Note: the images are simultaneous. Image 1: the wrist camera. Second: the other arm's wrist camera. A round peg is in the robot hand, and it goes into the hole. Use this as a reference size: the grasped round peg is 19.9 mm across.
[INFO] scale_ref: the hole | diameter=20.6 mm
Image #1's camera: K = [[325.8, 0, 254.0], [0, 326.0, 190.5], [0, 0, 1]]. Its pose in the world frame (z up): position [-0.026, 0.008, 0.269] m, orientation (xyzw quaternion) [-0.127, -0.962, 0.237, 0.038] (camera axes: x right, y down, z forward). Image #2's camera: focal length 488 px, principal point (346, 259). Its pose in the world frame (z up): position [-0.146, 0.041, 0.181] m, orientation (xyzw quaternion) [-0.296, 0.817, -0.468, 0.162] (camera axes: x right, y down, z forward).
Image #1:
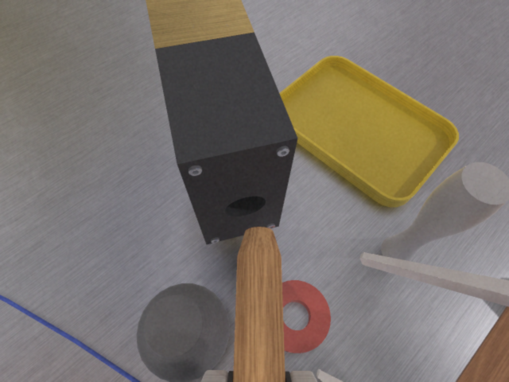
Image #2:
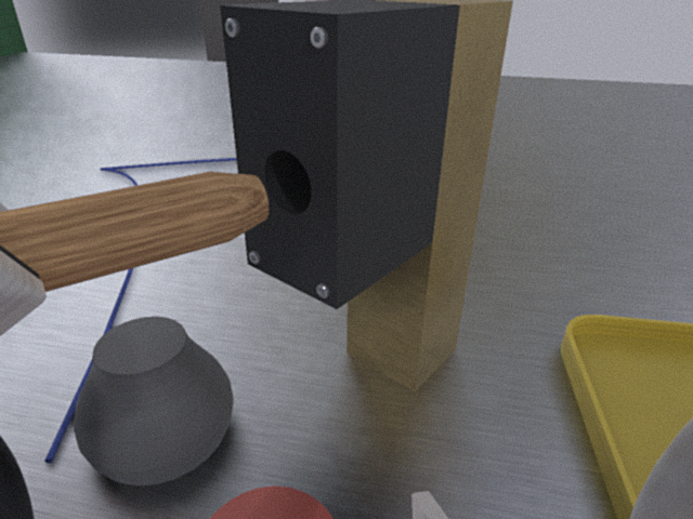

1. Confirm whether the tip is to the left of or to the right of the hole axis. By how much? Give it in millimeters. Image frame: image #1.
3.0 mm right

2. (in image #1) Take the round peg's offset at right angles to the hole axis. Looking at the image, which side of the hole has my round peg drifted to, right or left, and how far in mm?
Right, 3.0 mm

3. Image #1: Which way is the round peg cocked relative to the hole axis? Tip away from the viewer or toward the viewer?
away

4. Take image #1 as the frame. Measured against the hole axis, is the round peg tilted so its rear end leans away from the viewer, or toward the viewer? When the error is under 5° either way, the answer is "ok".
ok
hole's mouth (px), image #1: (245, 206)
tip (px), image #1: (259, 232)
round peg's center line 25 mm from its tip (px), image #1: (259, 286)
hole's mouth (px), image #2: (287, 183)
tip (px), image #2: (258, 198)
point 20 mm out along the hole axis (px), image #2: (236, 202)
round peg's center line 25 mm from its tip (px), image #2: (171, 218)
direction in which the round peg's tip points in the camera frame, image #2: [0.82, -0.28, 0.50]
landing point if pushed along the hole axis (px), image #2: (293, 183)
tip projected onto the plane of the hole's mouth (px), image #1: (251, 205)

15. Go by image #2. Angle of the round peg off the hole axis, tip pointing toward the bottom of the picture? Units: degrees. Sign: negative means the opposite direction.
7.8

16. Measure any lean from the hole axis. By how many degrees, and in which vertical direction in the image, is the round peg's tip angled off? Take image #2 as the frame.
7.8° down
